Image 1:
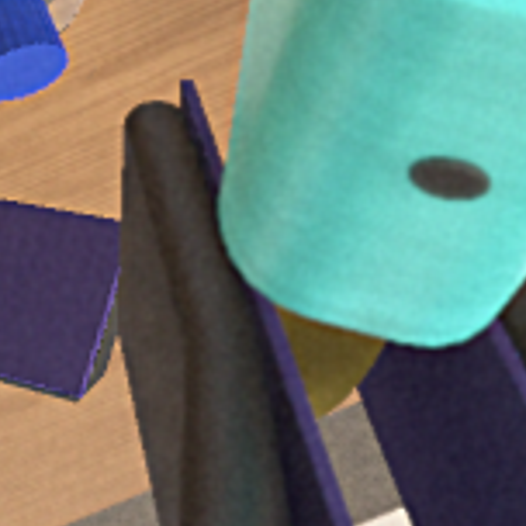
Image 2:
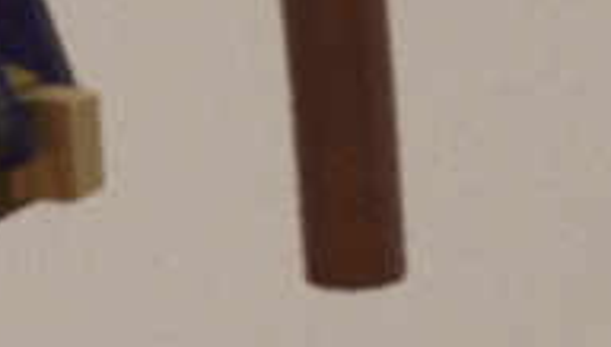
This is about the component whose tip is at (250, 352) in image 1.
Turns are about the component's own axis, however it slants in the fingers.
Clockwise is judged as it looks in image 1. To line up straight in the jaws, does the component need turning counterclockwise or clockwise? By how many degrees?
17° counterclockwise
